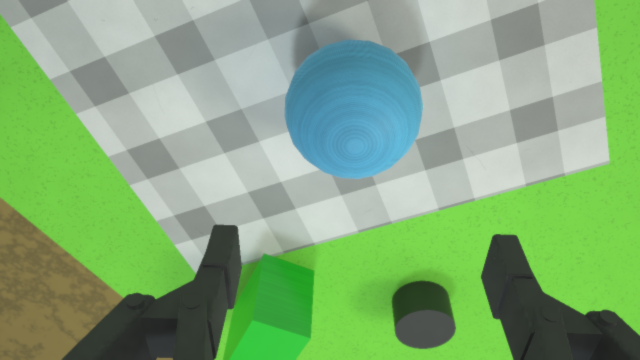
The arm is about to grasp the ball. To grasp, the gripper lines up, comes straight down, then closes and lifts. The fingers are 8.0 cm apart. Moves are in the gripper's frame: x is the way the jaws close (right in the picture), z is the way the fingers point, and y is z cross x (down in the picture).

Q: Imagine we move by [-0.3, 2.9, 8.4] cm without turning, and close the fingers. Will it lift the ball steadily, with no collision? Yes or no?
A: No

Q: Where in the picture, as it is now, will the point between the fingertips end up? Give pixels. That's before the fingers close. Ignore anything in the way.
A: [345, 174]
